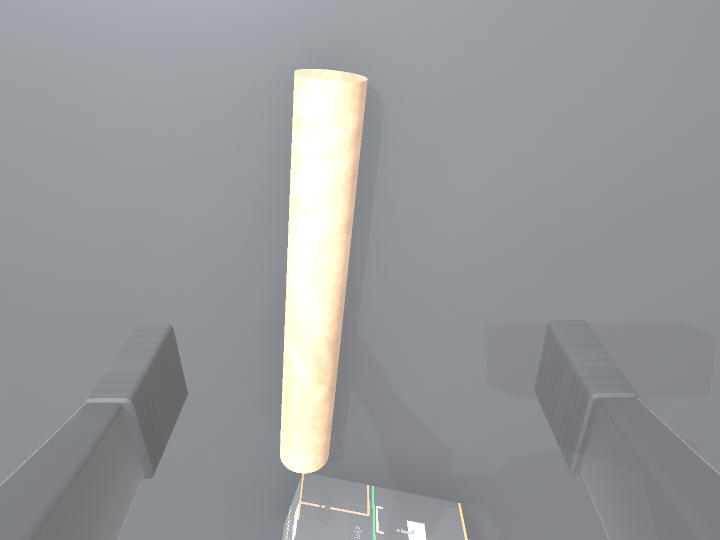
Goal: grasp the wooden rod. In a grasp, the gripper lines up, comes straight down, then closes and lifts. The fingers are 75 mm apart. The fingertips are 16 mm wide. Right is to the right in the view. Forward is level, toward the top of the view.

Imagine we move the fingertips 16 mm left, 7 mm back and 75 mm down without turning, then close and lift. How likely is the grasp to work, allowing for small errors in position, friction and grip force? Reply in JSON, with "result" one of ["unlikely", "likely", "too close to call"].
{"result": "too close to call"}

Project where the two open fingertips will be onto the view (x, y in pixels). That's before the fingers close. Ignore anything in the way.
[203, 239] and [420, 237]

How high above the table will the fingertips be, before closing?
13 mm

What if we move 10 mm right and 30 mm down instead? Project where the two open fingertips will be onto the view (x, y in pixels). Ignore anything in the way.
[255, 287] and [542, 284]

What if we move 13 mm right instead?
[241, 361] and [600, 357]

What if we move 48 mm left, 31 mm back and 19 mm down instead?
[46, 406] and [323, 403]

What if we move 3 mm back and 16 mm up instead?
[157, 428] and [565, 424]

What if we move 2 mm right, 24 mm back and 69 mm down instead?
[257, 290] and [471, 288]

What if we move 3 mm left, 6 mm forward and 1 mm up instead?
[159, 341] and [529, 337]
